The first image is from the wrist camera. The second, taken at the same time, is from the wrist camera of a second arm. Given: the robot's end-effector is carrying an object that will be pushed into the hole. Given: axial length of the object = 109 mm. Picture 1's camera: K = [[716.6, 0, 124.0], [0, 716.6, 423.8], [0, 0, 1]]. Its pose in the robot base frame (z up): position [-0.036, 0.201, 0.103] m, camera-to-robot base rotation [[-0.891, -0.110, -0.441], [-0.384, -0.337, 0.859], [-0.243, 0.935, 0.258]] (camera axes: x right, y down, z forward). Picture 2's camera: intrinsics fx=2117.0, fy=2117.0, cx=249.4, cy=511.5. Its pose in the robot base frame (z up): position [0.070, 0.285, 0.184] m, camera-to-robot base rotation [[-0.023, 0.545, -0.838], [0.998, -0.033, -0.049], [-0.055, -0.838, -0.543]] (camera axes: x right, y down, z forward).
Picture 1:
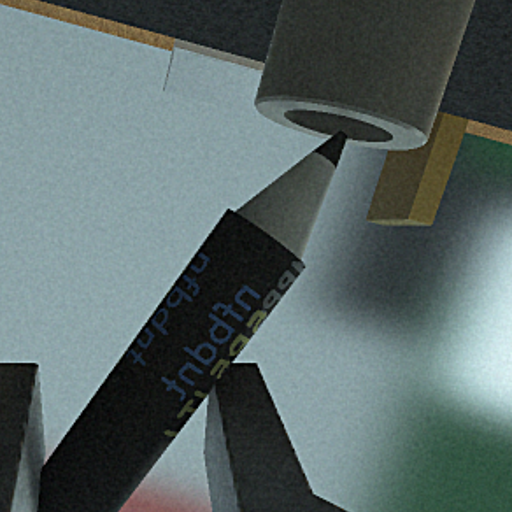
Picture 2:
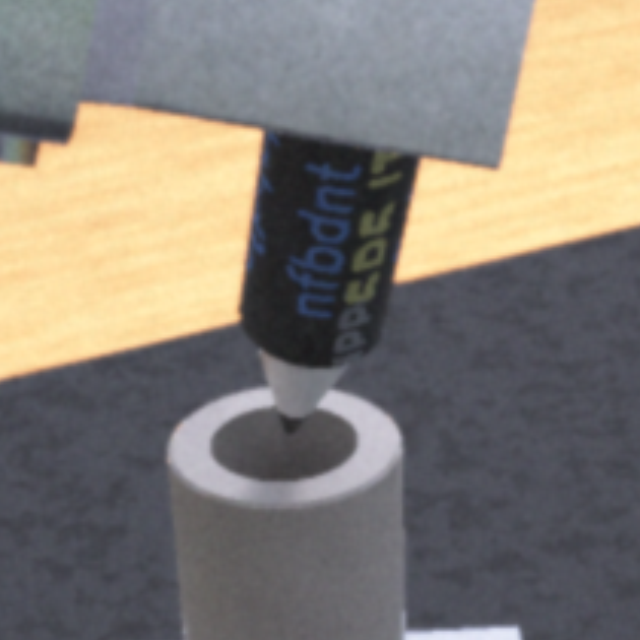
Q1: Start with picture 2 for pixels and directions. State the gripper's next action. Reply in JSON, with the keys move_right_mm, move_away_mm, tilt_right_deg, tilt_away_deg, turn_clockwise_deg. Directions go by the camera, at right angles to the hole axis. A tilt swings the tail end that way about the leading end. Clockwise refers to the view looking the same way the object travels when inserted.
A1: {"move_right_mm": -0.6, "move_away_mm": -1.6, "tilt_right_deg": -9, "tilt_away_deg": 19, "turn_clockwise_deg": 0}
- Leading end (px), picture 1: (343, 133)
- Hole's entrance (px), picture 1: (337, 126)
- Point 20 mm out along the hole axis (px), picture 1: (288, 287)
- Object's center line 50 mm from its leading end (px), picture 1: (112, 445)
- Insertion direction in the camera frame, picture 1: [0.24, -0.93, -0.26]
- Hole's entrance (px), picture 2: (284, 442)
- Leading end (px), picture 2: (290, 429)
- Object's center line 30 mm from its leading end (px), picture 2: (334, 188)
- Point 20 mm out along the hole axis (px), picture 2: (273, 241)
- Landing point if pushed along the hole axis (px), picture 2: (290, 432)
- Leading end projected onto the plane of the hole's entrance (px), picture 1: (344, 130)
